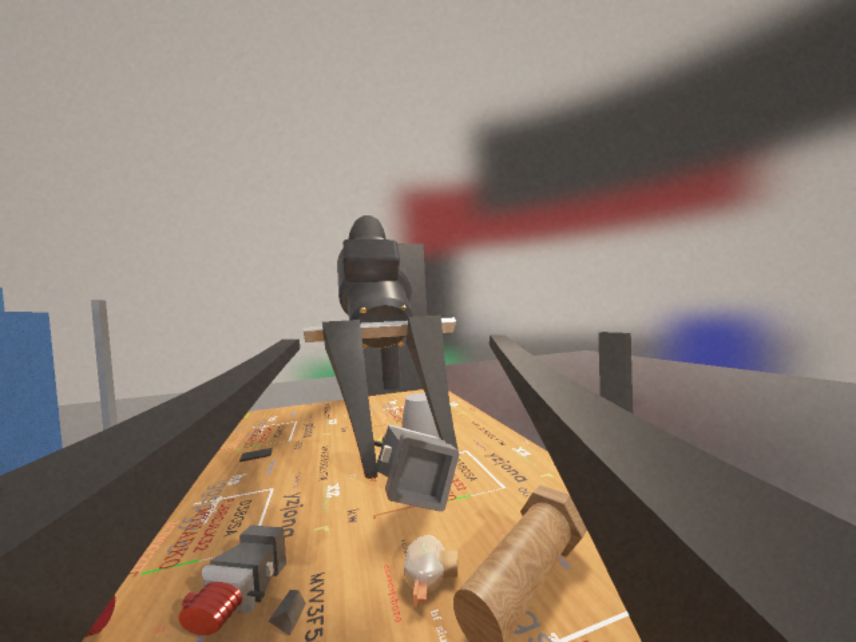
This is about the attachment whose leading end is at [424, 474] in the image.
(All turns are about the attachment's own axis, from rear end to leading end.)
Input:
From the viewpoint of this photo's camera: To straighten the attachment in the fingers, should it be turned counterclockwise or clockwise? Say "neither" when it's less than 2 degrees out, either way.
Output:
Counterclockwise
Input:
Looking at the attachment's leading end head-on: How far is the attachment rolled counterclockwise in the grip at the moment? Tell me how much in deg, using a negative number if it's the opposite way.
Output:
-22
